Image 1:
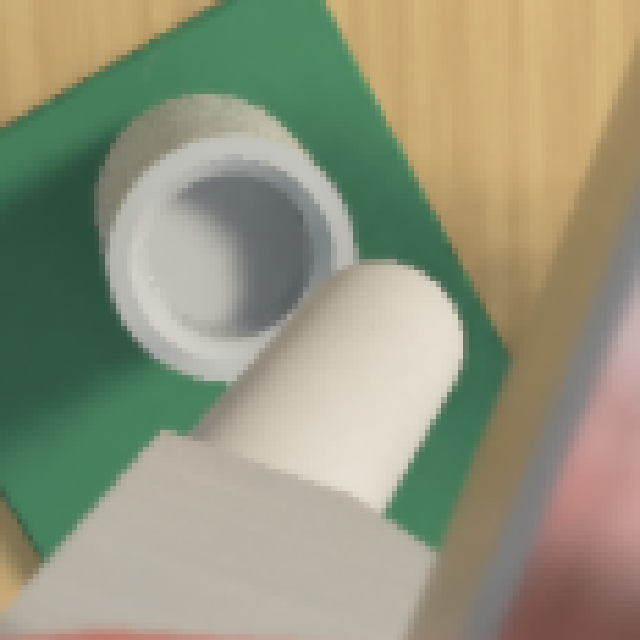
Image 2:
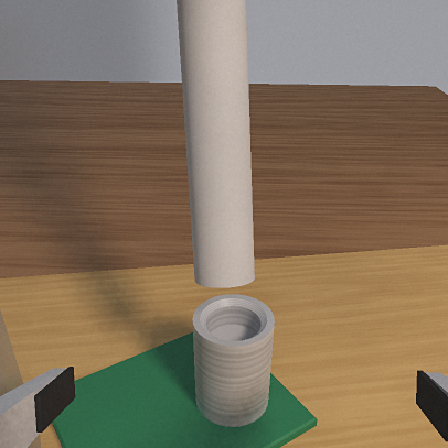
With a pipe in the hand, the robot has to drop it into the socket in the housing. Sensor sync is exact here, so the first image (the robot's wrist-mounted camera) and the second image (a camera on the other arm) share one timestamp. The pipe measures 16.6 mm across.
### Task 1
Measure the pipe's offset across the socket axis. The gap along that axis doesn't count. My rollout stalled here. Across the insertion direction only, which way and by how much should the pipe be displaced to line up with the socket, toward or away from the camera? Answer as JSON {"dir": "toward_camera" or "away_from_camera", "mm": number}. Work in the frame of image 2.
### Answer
{"dir": "away_from_camera", "mm": 12.8}
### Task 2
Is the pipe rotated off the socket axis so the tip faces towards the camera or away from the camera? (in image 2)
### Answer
towards
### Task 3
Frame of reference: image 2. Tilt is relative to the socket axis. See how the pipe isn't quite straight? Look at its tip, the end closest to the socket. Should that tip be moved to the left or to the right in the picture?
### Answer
Left
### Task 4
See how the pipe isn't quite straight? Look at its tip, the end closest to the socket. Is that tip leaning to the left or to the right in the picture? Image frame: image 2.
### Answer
Right
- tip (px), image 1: x=379, y=343
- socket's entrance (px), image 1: x=231, y=260
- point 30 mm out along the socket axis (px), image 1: x=259, y=318
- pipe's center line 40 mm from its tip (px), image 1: x=299, y=457
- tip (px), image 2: x=224, y=278
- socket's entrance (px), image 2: x=233, y=318
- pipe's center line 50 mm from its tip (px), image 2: x=215, y=88
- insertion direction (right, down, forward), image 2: [0.00, 0.84, 0.54]
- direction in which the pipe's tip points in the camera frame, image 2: [0.05, 0.97, 0.26]
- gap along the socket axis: 24.4 mm
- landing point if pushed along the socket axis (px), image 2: x=224, y=344
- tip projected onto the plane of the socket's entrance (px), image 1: x=346, y=295
